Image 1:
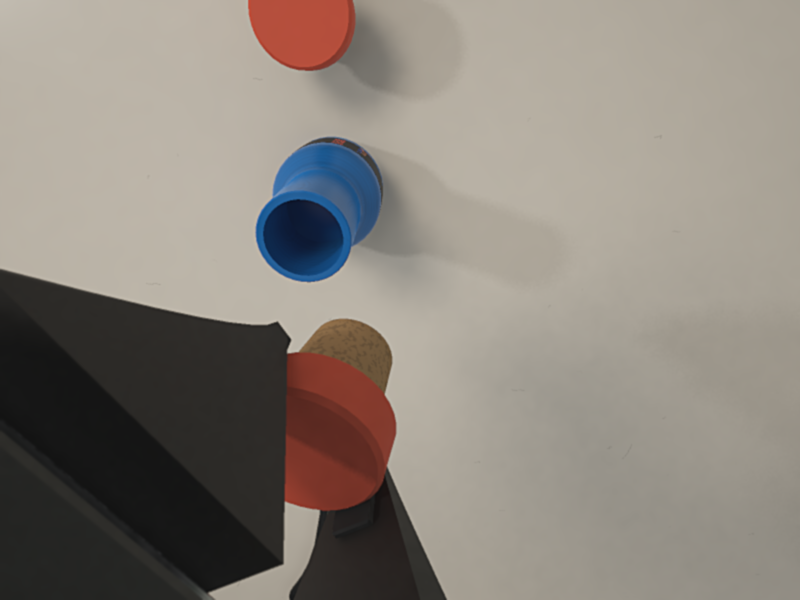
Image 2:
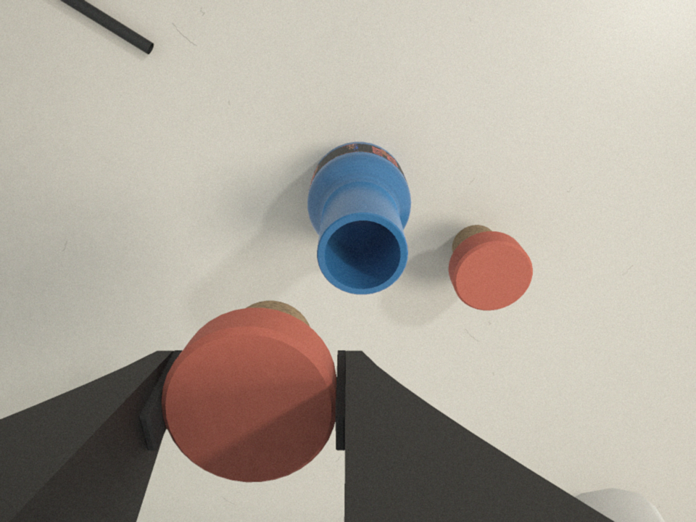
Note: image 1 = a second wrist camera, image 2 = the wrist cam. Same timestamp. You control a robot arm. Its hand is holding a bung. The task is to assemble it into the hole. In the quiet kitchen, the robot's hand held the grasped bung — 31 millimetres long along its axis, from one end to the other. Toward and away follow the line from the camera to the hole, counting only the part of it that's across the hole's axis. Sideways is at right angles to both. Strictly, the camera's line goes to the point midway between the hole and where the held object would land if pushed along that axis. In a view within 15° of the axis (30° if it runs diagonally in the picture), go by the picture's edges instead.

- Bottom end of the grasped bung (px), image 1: (351, 354)
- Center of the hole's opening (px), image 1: (303, 238)
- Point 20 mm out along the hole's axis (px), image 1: (287, 265)
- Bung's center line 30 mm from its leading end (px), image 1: (301, 453)
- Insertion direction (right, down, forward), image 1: [0.00, -0.44, 0.90]
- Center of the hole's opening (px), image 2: (362, 255)
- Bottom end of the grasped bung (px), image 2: (271, 339)
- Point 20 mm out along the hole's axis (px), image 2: (364, 289)
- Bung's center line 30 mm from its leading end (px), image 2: (250, 408)
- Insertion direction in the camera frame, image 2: [0.00, -0.44, 0.90]
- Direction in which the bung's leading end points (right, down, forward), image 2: [-0.03, -0.24, 0.97]
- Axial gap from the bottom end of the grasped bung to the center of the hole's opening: 33.7 mm
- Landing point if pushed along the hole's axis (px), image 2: (287, 274)
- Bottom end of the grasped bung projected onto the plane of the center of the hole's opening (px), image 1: (363, 293)
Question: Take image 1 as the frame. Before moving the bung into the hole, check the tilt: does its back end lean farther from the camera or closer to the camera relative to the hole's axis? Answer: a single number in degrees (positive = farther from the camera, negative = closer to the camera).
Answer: 8
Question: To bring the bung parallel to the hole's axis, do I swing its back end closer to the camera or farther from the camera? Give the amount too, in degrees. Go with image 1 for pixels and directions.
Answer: Closer, 8°
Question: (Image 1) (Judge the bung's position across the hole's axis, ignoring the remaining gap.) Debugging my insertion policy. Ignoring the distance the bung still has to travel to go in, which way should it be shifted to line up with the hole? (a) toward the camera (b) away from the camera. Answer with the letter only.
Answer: a
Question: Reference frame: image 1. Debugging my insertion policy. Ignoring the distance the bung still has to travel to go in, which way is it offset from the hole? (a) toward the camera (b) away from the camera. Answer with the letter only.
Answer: b
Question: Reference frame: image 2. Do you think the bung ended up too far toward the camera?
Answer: No
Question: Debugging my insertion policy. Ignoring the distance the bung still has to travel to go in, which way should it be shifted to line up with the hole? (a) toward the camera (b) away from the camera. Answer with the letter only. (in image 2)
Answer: a
